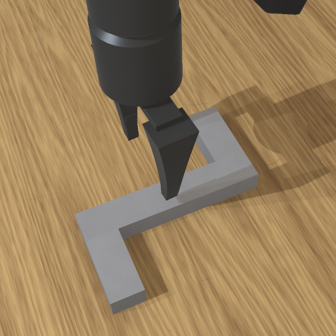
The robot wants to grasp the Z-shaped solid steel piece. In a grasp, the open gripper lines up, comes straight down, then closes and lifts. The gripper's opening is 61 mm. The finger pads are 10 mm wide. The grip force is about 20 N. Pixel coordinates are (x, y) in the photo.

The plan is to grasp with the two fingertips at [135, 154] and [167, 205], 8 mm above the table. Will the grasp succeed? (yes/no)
no
